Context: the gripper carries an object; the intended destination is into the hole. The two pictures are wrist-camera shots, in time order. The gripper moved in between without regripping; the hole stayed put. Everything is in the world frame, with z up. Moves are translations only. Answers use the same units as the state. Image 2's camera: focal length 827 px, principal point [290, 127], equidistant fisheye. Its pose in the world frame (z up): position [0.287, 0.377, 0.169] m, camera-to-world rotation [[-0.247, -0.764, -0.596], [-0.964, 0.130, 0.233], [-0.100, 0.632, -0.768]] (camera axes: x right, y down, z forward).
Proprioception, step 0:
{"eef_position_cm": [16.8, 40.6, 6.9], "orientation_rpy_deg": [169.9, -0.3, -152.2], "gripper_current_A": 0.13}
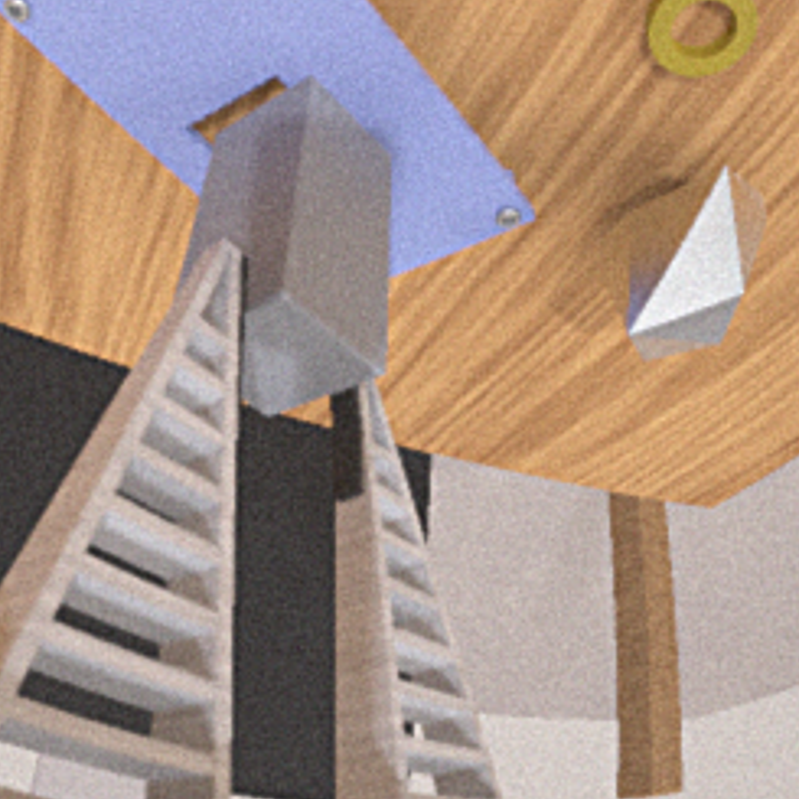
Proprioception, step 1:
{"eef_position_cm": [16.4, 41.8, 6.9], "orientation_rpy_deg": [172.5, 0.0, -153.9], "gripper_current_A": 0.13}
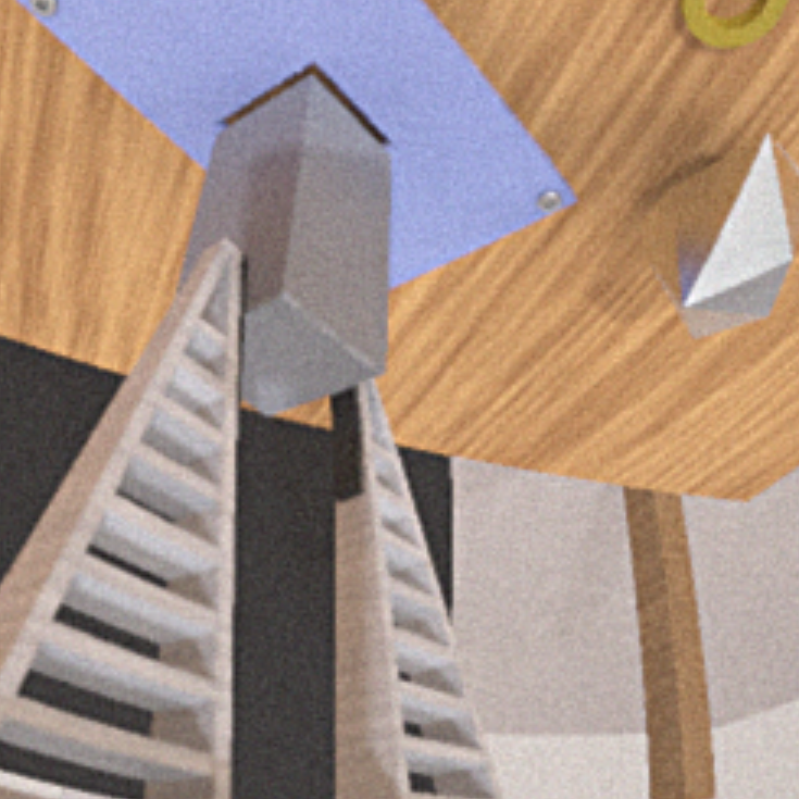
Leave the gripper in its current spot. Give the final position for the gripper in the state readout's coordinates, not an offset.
[16.4, 41.8, 6.9]
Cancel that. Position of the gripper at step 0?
[16.8, 40.6, 6.9]
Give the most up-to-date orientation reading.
[172.5, 0.0, -153.9]
